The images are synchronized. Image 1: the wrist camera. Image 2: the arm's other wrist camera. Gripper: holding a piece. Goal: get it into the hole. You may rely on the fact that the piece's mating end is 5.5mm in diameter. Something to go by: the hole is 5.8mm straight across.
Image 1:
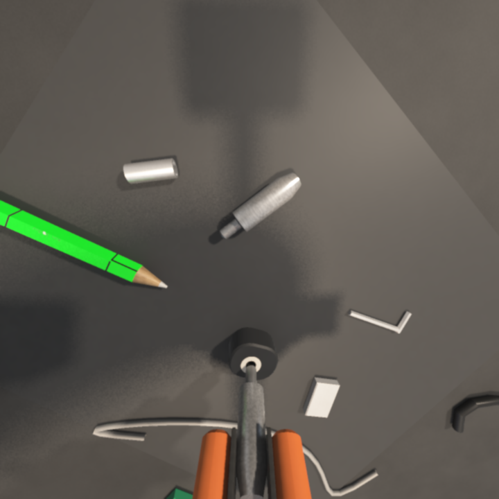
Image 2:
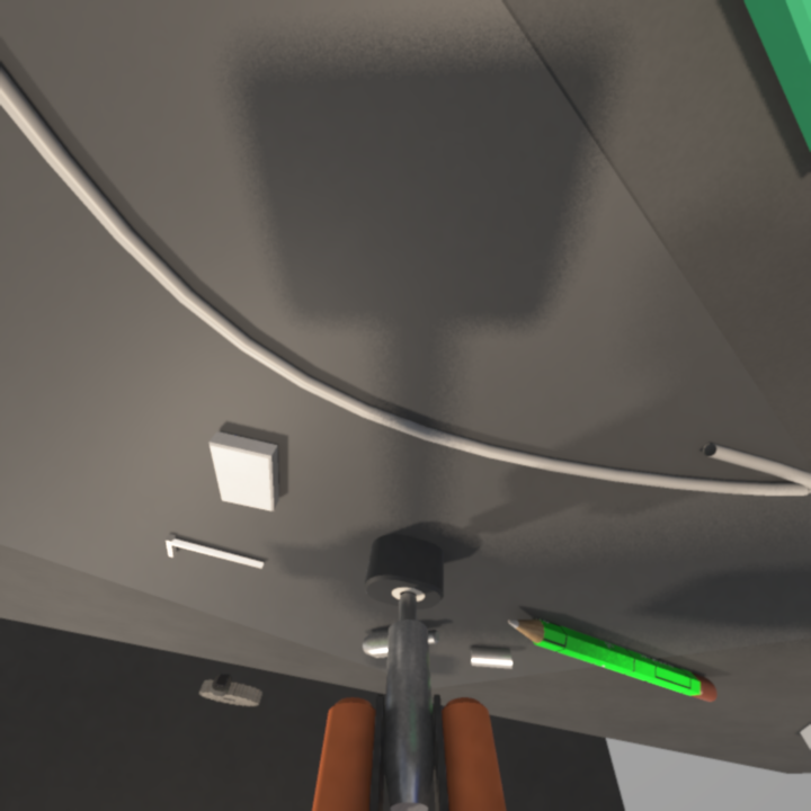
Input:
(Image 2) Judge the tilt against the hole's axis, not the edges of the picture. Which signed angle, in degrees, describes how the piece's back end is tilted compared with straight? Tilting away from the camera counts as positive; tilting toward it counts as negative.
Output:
-13°
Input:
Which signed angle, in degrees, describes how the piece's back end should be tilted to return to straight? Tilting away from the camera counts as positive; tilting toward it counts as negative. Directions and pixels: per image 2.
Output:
+13°
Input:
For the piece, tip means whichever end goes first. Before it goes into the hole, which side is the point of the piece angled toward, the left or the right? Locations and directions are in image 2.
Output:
It's angled toward the left.
